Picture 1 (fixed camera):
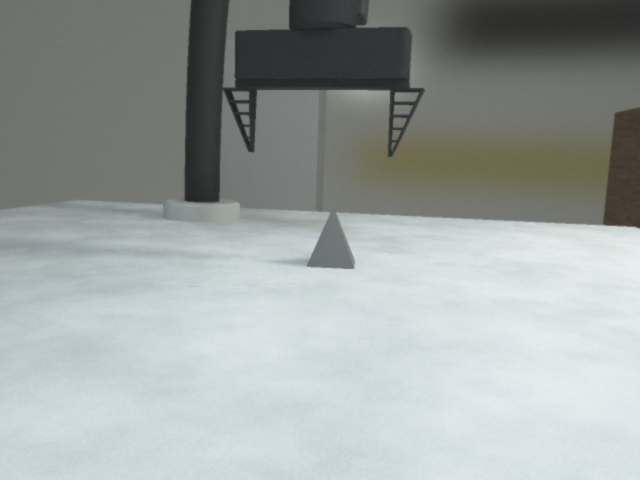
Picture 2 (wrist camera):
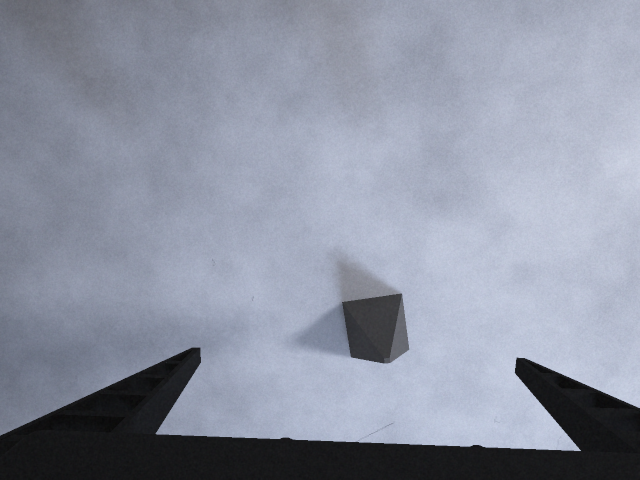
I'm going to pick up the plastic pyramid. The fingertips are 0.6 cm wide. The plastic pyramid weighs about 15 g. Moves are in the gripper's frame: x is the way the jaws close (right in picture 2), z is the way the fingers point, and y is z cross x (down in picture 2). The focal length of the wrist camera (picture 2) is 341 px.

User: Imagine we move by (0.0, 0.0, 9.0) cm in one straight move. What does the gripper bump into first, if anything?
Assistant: The table
